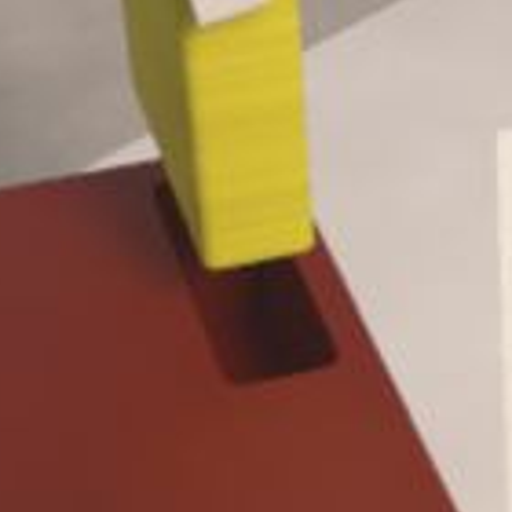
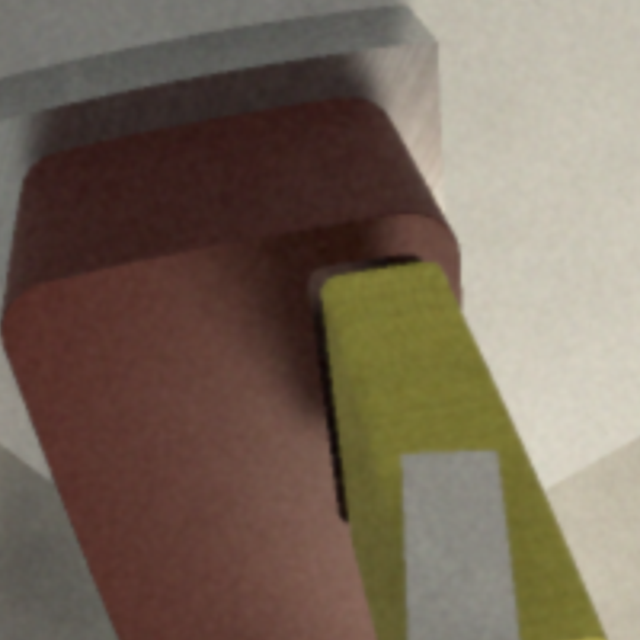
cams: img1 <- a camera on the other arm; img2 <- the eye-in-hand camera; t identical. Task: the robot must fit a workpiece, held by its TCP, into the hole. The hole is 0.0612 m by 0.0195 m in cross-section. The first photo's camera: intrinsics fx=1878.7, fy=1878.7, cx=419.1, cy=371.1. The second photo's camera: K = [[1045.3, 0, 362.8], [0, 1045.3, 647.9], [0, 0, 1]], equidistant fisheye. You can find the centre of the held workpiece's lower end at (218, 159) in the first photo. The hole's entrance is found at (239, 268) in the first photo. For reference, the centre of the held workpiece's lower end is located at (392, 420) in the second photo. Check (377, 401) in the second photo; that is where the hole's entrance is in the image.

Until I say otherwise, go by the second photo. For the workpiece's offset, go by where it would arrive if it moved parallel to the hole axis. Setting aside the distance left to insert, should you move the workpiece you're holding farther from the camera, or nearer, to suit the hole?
Farther
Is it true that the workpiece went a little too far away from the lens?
No
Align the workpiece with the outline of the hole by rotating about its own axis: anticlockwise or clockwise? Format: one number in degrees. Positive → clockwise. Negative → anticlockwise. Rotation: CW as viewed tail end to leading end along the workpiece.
0
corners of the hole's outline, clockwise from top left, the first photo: (147, 183), (251, 163), (344, 363), (226, 389)
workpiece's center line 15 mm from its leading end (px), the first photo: (210, 84)
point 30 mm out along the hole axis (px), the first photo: (225, 120)
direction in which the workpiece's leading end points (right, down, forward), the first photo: [0.01, 0.76, 0.65]
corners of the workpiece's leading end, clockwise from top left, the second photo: (319, 278), (442, 259), (448, 533), (352, 551)
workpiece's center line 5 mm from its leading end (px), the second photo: (399, 439)
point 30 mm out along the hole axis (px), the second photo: (413, 514)
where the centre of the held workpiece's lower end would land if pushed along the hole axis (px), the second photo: (372, 361)
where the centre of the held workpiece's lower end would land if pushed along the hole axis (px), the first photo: (226, 238)
